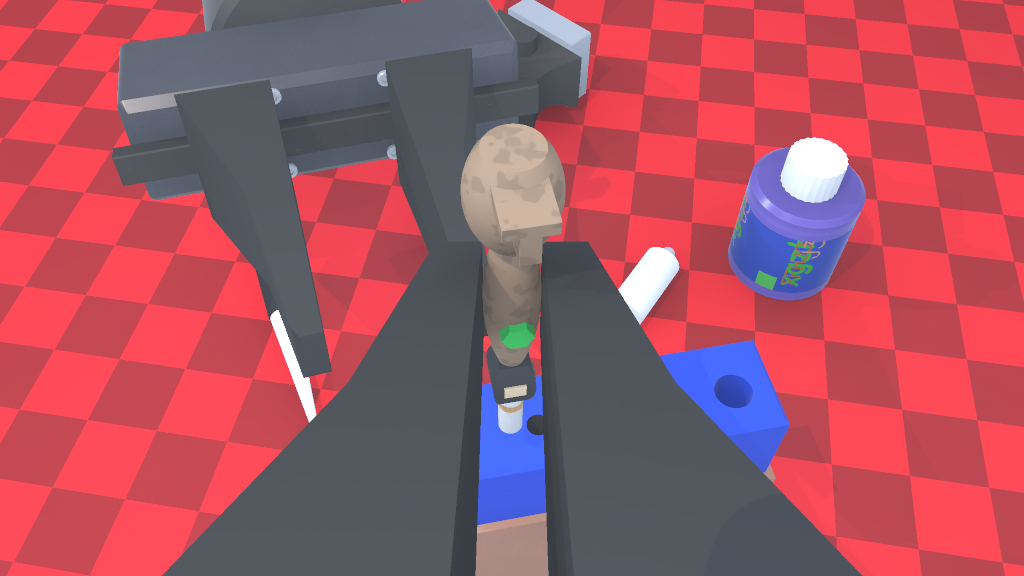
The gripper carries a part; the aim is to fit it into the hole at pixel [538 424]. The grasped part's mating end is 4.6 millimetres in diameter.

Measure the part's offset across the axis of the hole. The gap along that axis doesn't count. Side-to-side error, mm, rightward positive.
-6 mm

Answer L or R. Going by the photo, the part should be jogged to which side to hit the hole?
R

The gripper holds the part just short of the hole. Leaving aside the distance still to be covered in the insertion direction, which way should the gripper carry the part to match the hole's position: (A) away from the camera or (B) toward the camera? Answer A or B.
A

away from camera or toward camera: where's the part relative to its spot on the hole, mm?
toward camera, 6 mm

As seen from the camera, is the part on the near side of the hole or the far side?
near
